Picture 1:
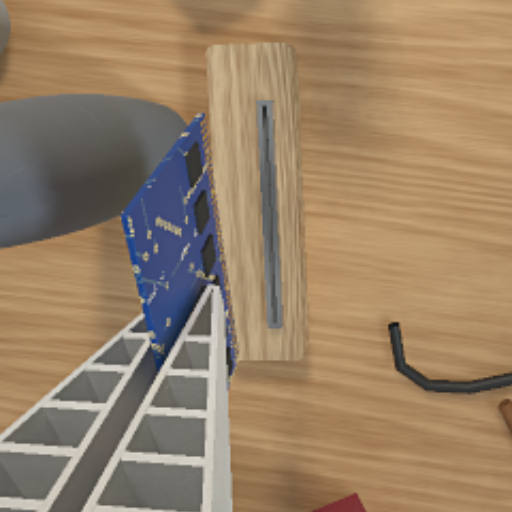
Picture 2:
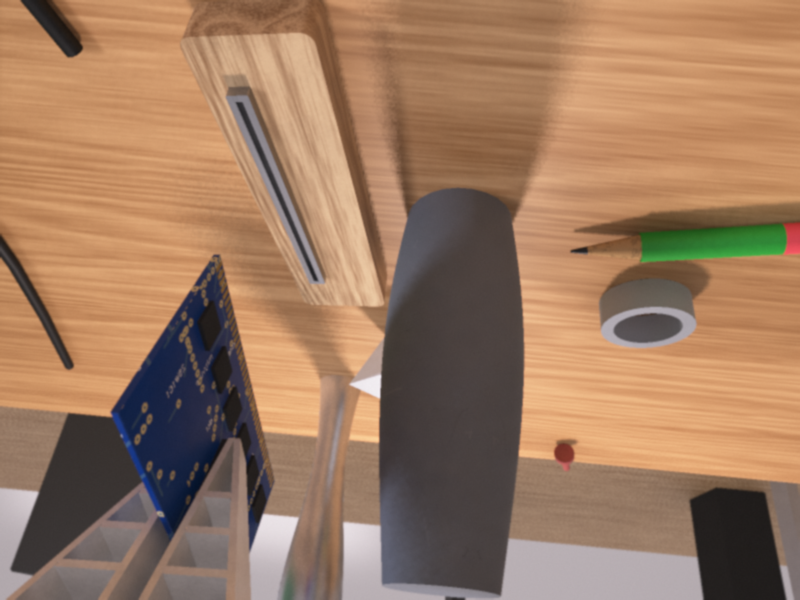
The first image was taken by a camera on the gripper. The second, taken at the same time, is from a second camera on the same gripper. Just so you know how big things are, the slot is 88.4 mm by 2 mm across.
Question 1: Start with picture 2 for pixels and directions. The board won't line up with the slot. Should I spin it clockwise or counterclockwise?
Spin it 2.9° counterclockwise.
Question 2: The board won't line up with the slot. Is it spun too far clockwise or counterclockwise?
It's spun 2.9° too far clockwise.
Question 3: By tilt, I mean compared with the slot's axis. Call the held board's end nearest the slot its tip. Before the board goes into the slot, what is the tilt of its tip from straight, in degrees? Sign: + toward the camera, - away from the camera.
-20.0°
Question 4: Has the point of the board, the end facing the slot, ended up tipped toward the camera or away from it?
Away from it
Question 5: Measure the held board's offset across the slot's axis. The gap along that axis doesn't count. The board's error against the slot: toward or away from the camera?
Away
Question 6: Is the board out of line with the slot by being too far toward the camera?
No
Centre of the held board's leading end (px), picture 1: (221, 248)
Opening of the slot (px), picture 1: (269, 216)
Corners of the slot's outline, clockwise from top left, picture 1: (262, 110), (266, 110), (276, 319), (272, 319)
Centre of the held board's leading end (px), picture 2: (249, 385)
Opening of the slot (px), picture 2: (285, 209)
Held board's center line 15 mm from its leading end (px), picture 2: (230, 427)
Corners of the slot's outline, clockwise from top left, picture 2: (237, 107), (244, 107), (317, 278), (312, 278)
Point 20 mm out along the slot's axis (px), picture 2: (273, 261)
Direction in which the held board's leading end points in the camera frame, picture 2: [0.13, -0.62, 0.77]
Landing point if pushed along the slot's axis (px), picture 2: (287, 215)
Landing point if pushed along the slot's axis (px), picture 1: (269, 209)
